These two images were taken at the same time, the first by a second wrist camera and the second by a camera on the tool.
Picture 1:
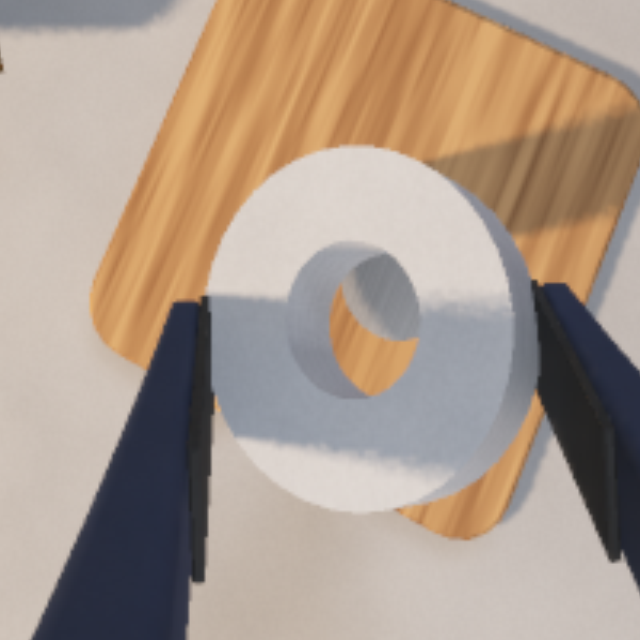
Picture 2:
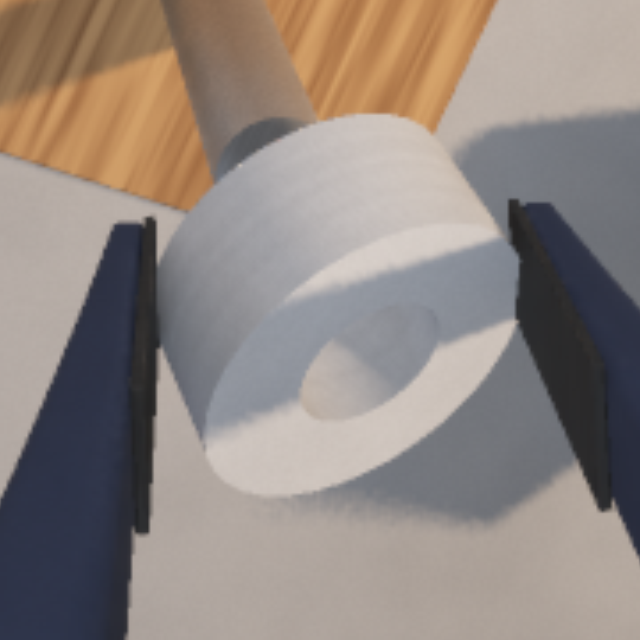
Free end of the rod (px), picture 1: (396, 280)
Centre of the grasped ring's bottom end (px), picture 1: (391, 325)
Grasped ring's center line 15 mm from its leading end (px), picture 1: (355, 318)
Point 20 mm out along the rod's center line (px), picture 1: (388, 315)
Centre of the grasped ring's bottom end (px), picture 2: (304, 243)
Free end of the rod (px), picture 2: (275, 174)
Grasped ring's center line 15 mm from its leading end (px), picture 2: (364, 351)
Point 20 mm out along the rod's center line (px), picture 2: (310, 270)
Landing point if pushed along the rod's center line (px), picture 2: (274, 161)
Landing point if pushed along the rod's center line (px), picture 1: (397, 294)
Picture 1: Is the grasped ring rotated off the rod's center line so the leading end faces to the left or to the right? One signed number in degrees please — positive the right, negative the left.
+14
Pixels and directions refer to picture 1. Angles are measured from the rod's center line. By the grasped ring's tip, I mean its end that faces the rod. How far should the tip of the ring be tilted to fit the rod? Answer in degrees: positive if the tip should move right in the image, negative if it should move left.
-14°
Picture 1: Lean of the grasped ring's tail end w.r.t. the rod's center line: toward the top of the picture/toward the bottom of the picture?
Up
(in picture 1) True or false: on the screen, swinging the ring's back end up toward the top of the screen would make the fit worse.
True
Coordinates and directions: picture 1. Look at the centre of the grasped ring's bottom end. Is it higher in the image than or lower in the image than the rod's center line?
Lower
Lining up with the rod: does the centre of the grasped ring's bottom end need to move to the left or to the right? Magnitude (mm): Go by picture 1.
Left, 0.1 mm
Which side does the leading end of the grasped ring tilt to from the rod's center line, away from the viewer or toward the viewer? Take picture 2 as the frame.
Toward
